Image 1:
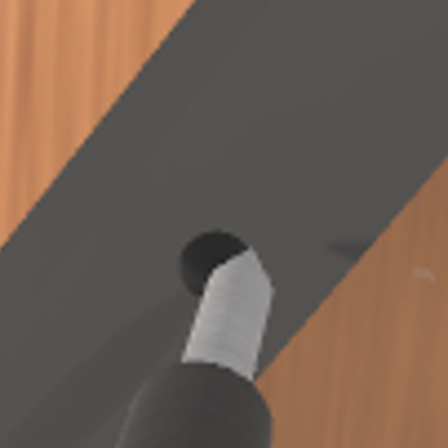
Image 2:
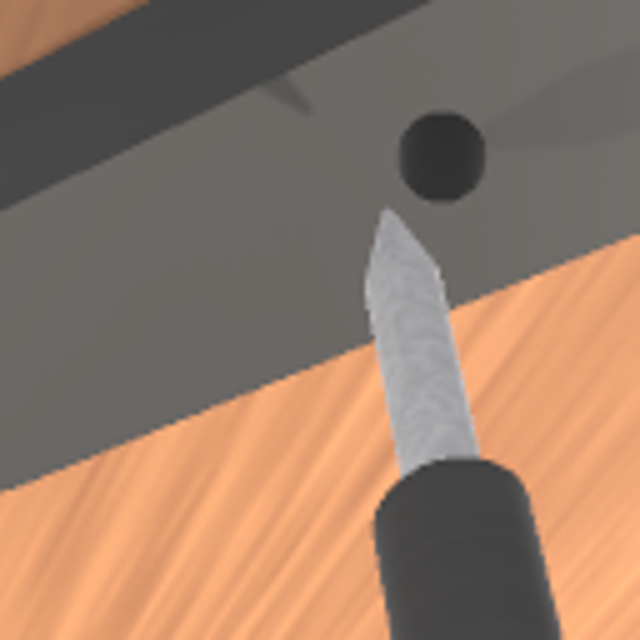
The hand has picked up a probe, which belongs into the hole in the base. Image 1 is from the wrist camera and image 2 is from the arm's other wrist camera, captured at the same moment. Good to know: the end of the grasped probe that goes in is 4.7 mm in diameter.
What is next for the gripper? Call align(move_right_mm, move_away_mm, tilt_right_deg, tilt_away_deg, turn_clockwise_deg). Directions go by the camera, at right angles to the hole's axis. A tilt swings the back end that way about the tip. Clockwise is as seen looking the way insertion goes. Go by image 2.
align(3.1, -1.6, -11, -4, 0)
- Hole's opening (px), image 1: [215, 266]
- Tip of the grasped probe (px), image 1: [250, 253]
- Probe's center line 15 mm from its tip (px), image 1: [225, 339]
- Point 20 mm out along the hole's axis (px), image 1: [237, 380]
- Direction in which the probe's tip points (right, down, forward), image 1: [0.20, -0.37, 0.91]
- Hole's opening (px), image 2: [441, 158]
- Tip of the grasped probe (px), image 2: [388, 213]
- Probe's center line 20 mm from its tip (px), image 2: [432, 429]
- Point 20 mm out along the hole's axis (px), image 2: [430, 342]
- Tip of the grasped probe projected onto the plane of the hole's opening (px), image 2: [391, 178]
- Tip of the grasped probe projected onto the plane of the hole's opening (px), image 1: [245, 233]
